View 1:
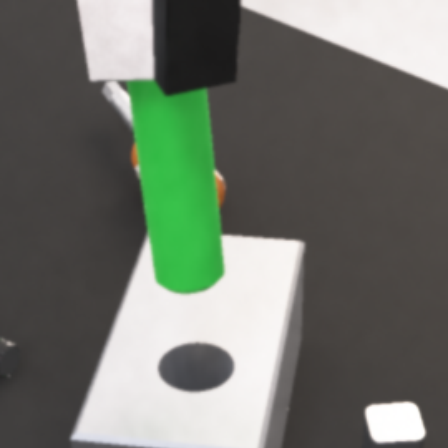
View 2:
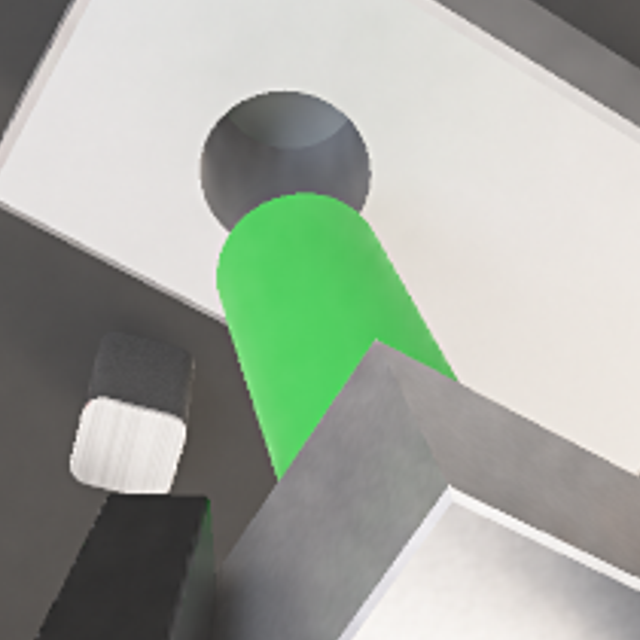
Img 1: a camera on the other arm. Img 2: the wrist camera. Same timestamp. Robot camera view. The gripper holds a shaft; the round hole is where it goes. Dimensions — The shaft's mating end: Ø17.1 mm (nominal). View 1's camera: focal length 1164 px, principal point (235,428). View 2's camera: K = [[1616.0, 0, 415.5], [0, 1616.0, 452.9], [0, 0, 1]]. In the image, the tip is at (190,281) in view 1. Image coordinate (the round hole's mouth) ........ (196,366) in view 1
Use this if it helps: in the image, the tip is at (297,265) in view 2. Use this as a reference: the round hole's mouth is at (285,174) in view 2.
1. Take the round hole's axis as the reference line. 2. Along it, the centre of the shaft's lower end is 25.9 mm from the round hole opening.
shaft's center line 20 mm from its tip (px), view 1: (181,204)
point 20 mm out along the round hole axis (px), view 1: (193,304)
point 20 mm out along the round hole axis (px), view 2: (283,242)
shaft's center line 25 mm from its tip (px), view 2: (345,375)
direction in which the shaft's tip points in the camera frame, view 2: [-0.23, -0.49, 0.84]
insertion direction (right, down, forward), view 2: [-0.06, -0.51, 0.86]
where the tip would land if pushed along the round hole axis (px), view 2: (298,175)
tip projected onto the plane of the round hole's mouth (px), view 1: (194,363)

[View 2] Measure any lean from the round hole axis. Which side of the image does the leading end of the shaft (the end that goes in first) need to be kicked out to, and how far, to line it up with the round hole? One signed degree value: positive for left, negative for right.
-10°

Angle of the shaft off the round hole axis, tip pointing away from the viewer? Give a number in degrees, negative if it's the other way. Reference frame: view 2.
1

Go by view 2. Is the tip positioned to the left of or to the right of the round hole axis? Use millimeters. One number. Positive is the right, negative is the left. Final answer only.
1

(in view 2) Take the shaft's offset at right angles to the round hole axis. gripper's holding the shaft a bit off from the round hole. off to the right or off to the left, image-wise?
to the right

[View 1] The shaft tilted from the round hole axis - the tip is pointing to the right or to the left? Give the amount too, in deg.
4° right

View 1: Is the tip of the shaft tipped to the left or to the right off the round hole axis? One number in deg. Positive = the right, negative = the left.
4
